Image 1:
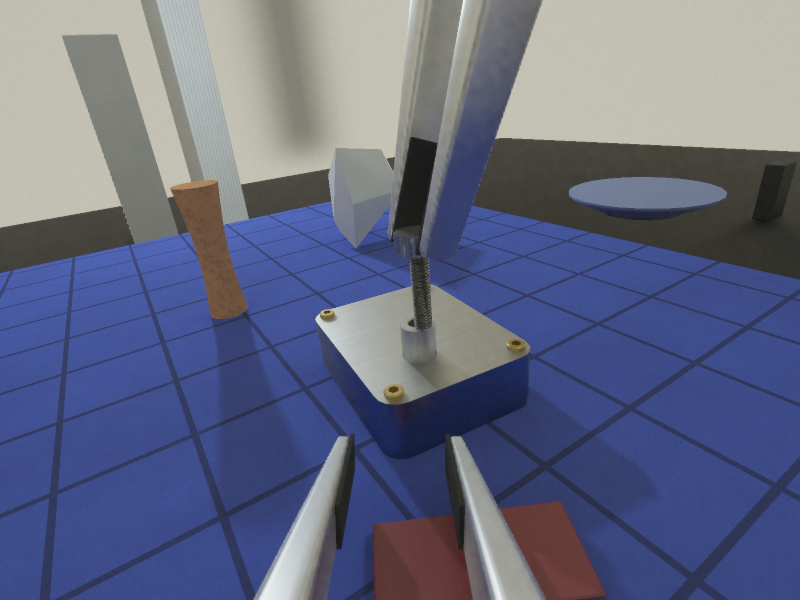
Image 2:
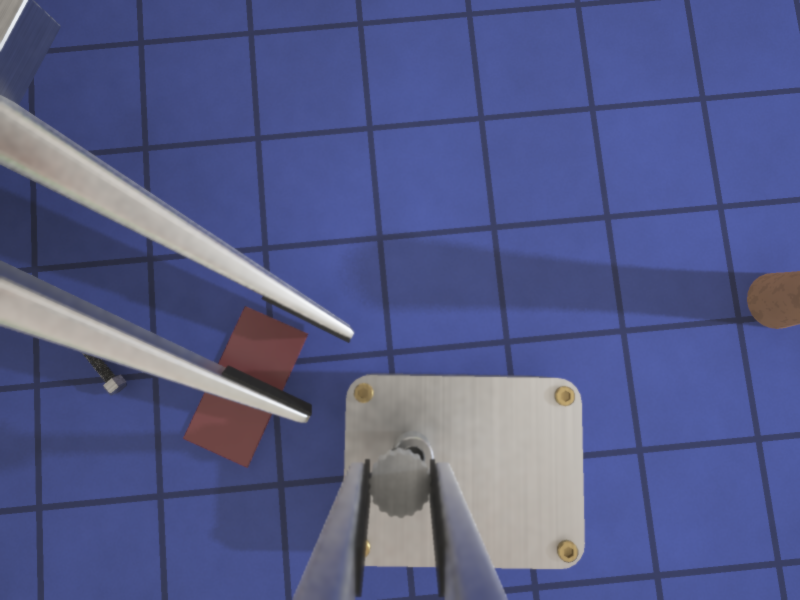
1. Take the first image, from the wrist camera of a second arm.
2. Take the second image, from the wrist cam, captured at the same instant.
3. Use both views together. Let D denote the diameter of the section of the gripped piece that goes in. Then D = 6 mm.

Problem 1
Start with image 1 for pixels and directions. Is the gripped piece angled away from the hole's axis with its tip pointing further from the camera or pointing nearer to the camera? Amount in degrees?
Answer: 1° nearer
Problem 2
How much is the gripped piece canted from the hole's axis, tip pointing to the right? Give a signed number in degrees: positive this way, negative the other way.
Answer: 0
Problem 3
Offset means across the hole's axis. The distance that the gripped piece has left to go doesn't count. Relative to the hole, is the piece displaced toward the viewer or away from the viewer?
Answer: Toward the viewer
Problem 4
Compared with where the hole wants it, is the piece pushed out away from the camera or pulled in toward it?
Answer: Pulled in
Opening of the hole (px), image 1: (417, 322)
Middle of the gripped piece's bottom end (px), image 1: (423, 326)
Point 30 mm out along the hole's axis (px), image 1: (410, 234)
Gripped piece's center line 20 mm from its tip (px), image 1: (419, 268)
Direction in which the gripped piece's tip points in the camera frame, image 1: [0.08, 0.91, 0.40]
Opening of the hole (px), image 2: (413, 457)
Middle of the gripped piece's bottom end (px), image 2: (397, 457)
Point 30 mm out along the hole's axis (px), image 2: (416, 481)
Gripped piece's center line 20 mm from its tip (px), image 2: (399, 473)
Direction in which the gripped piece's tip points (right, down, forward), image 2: [-0.02, 0.09, 1.00]
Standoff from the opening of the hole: 0.2 mm
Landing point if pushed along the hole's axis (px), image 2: (398, 457)
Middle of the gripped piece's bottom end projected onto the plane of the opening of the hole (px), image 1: (423, 327)
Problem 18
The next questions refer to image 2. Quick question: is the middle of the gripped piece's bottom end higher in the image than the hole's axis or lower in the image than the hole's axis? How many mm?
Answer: 0.1 mm higher
